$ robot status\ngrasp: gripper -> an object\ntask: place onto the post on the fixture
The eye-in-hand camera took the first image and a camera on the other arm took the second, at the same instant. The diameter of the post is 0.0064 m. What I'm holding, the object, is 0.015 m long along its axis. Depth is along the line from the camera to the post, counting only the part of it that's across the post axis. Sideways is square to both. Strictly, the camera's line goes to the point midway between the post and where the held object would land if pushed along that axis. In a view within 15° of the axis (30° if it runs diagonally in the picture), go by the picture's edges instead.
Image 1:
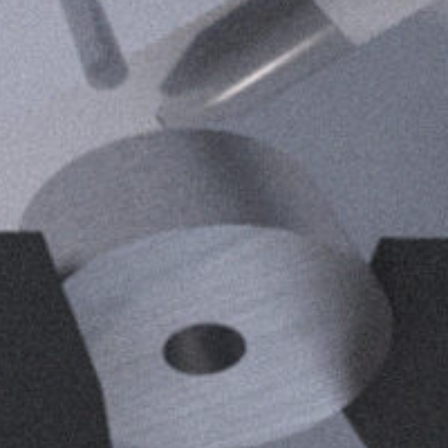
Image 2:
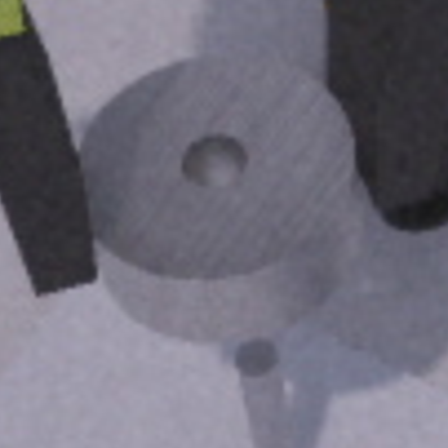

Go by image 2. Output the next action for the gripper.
Move the object 0.8 mm to the far side. Then push it straight on.
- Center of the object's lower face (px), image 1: [165, 244]
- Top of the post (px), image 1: [106, 73]
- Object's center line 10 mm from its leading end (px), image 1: [190, 312]
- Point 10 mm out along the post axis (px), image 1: [121, 113]
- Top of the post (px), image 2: [256, 358]
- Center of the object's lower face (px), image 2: [228, 228]
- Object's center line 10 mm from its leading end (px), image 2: [219, 183]
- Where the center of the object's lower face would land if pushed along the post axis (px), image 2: [257, 362]
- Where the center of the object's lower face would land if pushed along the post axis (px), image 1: [105, 77]
